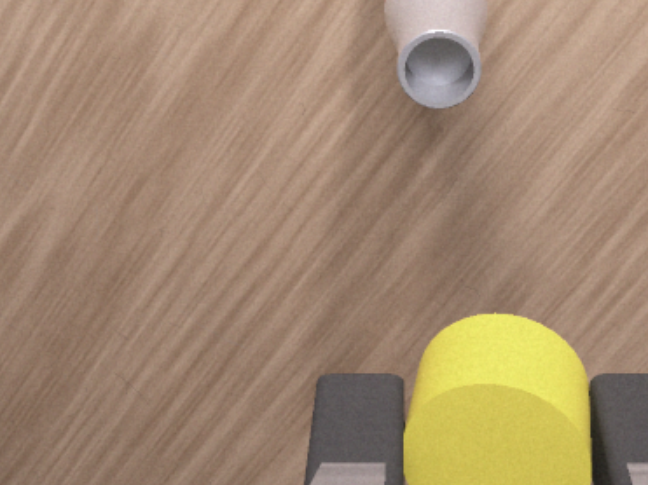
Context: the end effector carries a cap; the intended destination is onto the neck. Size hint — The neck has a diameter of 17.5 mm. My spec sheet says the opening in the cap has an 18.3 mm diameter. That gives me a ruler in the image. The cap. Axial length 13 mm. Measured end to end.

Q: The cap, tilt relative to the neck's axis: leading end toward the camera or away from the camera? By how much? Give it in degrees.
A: 0°
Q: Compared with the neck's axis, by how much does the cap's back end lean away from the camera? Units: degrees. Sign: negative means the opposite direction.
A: 0
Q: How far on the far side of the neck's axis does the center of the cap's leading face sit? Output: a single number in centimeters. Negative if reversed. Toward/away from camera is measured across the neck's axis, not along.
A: 0.94
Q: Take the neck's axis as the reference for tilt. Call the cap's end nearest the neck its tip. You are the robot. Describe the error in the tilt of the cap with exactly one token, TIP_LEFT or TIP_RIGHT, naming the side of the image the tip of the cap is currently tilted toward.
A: TIP_RIGHT
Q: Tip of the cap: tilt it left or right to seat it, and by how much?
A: Left by 9°
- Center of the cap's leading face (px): x=502, y=386
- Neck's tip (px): x=439, y=70
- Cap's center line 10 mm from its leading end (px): x=496, y=447
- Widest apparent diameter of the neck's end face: 84 px
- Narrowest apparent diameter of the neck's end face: 79 px
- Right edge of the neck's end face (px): x=481, y=66
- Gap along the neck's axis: 8.60 cm
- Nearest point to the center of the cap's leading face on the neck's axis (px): x=453, y=322
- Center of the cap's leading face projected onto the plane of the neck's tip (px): x=467, y=110
